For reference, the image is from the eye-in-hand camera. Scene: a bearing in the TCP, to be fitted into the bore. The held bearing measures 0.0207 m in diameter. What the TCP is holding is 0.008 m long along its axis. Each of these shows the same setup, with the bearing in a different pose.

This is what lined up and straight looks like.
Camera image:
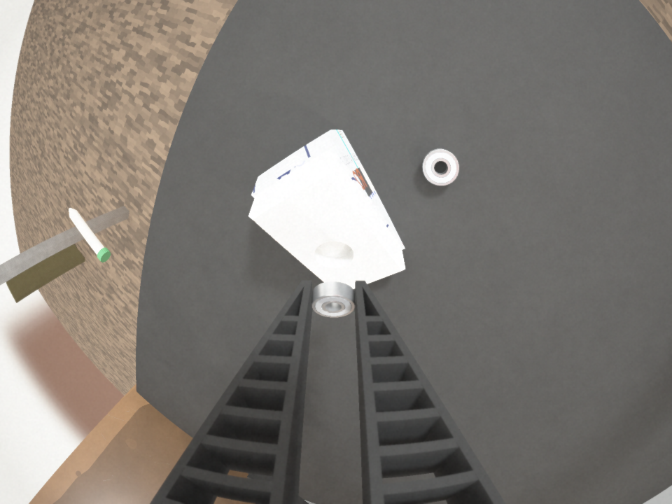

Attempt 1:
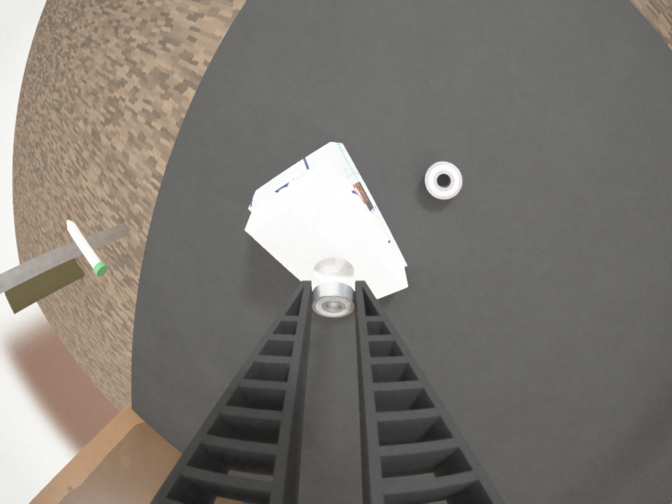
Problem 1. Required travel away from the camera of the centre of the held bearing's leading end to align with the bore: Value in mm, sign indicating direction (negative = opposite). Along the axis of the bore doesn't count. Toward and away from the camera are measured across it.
-0.3

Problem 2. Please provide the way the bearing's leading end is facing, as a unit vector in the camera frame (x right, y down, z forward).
[0.00, -0.74, 0.67]

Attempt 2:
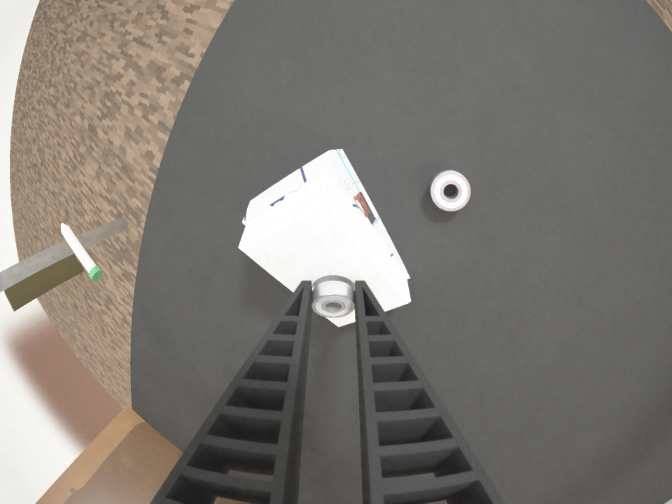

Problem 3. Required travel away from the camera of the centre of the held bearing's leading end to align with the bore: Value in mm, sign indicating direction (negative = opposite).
0.0

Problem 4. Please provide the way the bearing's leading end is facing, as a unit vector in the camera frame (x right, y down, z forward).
[-0.01, -0.72, 0.70]

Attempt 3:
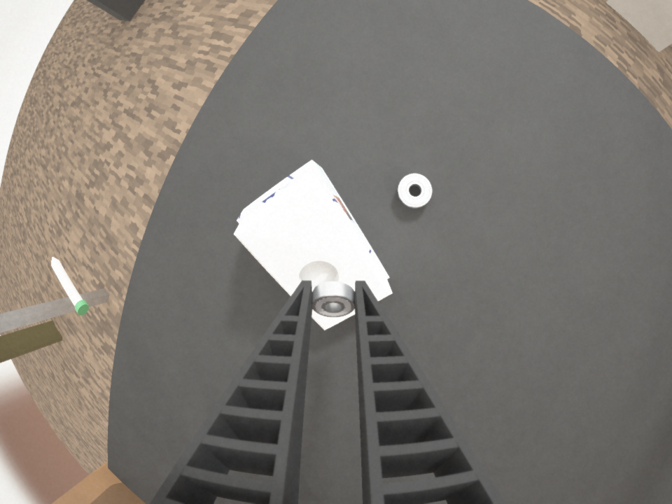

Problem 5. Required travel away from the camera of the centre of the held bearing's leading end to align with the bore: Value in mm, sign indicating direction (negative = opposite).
0.4

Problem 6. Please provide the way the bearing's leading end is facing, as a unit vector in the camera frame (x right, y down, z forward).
[0.00, -0.74, 0.67]

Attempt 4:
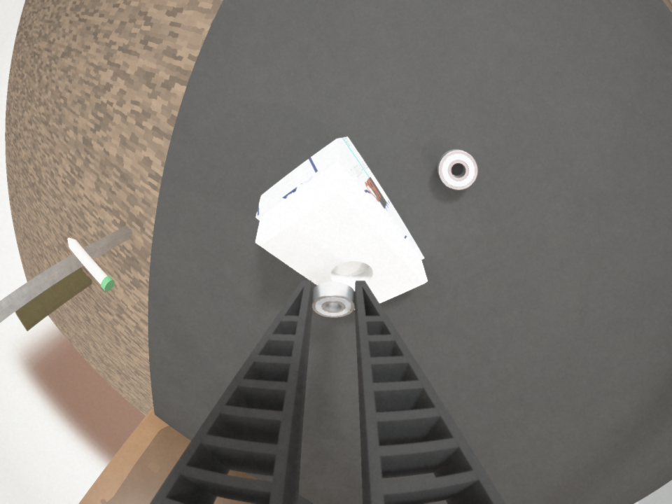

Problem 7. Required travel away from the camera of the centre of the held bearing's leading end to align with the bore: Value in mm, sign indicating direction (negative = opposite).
-2.1

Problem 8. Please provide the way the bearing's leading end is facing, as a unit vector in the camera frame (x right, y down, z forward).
[0.00, -0.74, 0.67]

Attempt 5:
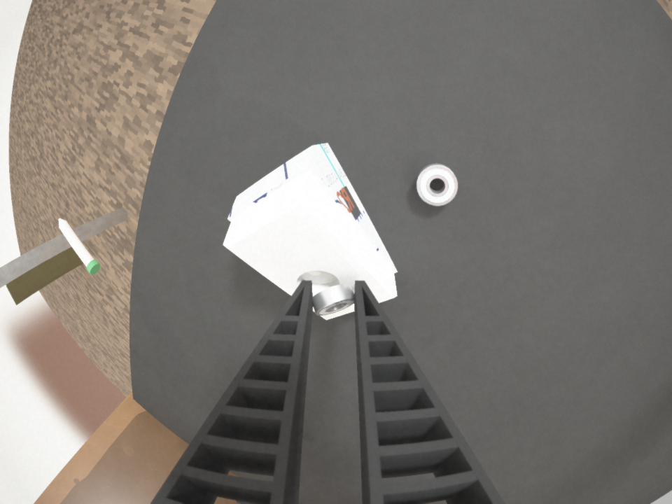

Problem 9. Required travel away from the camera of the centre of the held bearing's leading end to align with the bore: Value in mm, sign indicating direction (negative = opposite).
-0.4

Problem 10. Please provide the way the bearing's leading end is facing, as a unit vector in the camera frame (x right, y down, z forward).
[-0.34, -0.86, 0.38]

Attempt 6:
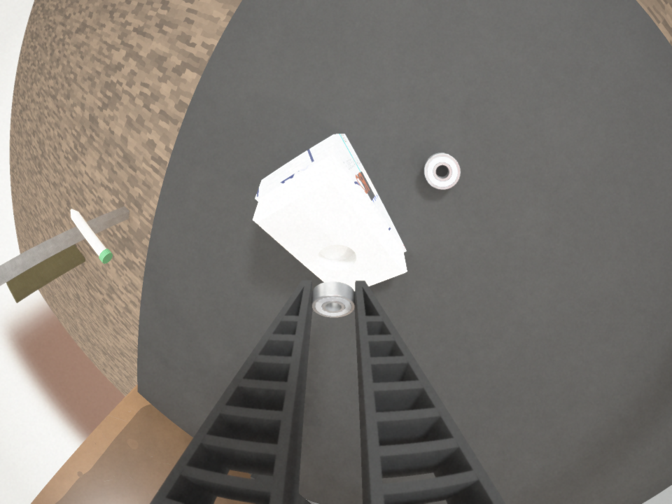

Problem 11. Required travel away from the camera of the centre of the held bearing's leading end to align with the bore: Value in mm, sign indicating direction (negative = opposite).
2.7

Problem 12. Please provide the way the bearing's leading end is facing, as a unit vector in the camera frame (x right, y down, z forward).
[0.00, -0.74, 0.67]

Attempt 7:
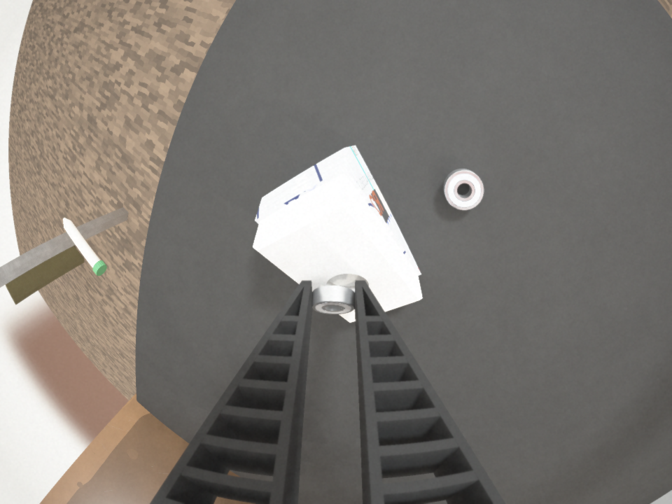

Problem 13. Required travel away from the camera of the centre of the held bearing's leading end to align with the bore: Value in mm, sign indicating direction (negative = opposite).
-0.1

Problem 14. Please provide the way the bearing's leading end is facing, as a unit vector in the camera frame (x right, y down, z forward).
[0.02, -0.88, 0.48]
